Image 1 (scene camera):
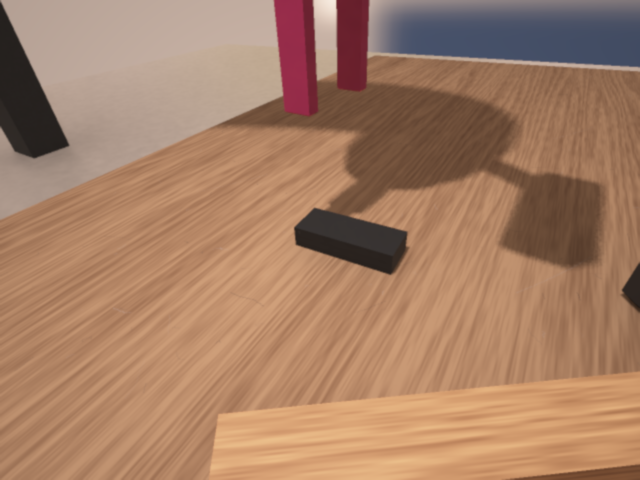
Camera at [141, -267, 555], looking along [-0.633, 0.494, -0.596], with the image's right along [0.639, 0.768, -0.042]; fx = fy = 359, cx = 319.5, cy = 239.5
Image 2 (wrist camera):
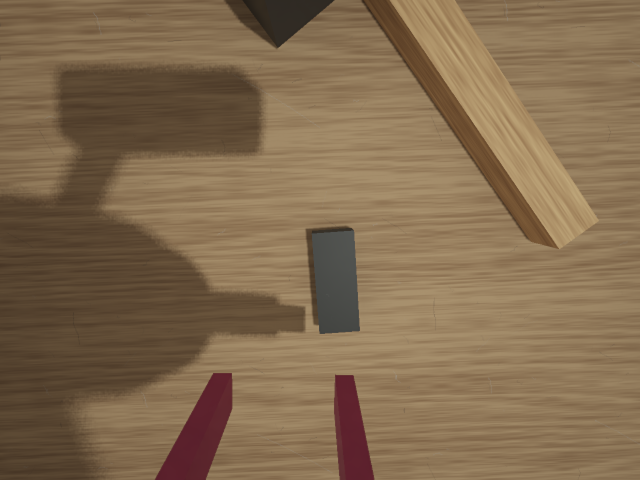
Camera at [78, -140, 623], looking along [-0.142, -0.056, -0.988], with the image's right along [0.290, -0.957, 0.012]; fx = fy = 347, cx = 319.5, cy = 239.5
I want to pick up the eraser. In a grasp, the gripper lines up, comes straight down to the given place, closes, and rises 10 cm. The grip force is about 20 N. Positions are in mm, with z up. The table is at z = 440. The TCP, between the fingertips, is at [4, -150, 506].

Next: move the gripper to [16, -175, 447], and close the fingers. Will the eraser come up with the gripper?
Yes.

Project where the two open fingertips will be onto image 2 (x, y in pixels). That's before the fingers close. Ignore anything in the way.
[310, 316] and [380, 317]

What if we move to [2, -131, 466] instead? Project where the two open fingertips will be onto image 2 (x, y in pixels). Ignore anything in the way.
[212, 333] and [290, 335]

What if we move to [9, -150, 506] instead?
[236, 376] and [338, 378]

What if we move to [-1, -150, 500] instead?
[233, 390] and [330, 391]

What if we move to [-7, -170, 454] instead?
[287, 359] and [358, 360]
